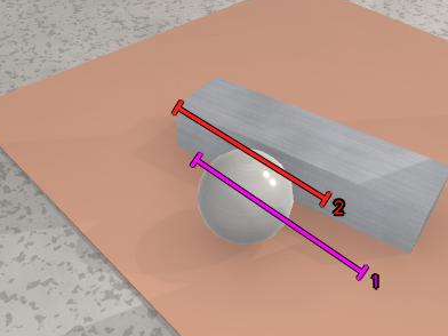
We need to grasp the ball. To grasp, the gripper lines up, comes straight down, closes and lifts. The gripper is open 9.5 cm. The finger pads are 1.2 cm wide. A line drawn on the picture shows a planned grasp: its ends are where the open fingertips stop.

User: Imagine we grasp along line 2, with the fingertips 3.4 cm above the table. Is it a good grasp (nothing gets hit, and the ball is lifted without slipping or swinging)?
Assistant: No.
